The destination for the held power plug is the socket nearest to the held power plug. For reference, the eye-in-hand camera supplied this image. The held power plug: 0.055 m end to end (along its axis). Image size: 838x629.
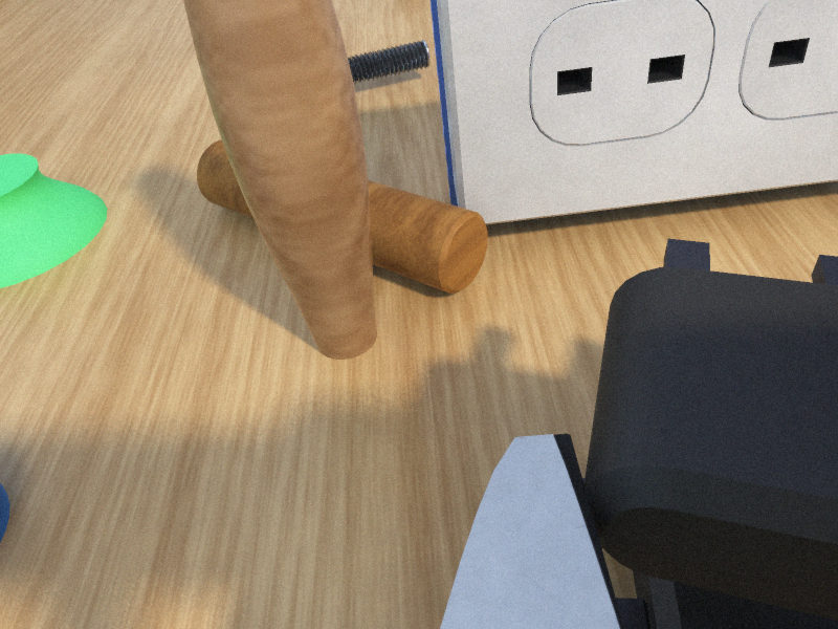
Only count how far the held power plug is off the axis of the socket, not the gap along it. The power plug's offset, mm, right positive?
2.3 mm
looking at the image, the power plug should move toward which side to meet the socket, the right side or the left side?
the left side
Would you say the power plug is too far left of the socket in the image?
No
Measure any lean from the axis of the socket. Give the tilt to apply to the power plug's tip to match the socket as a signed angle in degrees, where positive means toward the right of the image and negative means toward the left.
-20°
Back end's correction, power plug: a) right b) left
a
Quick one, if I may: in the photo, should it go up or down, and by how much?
Up, 0.7 mm
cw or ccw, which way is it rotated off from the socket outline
cw
